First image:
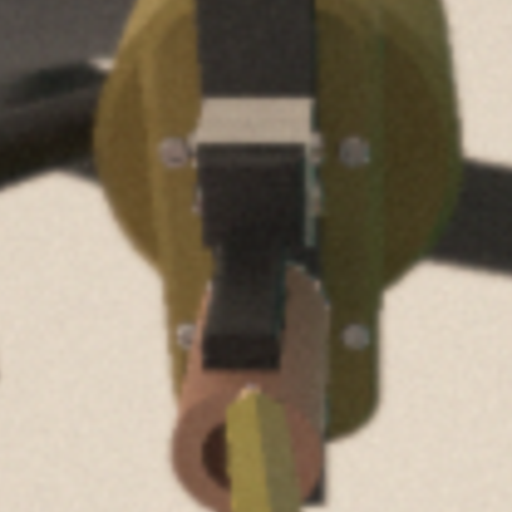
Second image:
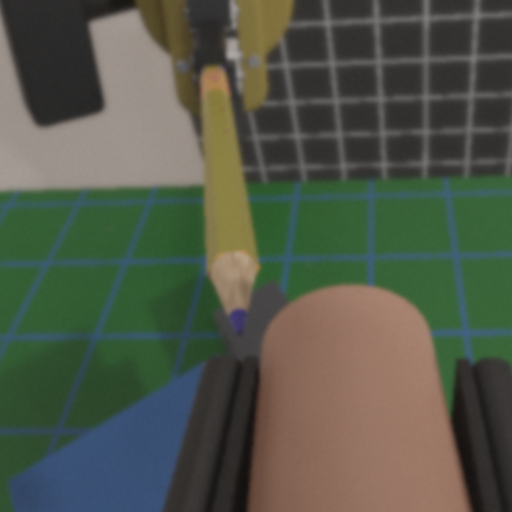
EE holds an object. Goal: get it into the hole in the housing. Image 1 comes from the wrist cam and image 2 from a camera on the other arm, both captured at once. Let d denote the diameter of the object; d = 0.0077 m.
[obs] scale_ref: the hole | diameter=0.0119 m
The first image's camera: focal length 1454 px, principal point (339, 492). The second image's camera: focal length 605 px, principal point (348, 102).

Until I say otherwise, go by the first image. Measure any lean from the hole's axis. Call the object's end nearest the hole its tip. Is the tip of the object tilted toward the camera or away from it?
away

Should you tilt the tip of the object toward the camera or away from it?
toward

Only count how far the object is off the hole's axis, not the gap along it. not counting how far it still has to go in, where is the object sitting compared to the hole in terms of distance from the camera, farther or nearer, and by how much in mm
nearer, 13.6 mm

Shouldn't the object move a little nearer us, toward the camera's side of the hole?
No

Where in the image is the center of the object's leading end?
(250, 385)

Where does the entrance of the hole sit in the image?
(245, 456)

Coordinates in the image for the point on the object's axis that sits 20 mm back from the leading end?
(257, 439)

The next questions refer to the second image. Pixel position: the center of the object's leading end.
(239, 332)

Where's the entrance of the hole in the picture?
(347, 350)

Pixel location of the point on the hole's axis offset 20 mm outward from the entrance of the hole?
(339, 244)

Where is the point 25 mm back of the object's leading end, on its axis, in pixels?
(229, 233)

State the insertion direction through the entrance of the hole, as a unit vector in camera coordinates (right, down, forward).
[0.06, 0.43, -0.90]

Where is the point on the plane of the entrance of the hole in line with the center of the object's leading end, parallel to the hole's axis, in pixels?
(235, 366)

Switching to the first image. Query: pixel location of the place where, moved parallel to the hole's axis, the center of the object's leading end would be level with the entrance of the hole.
(253, 365)
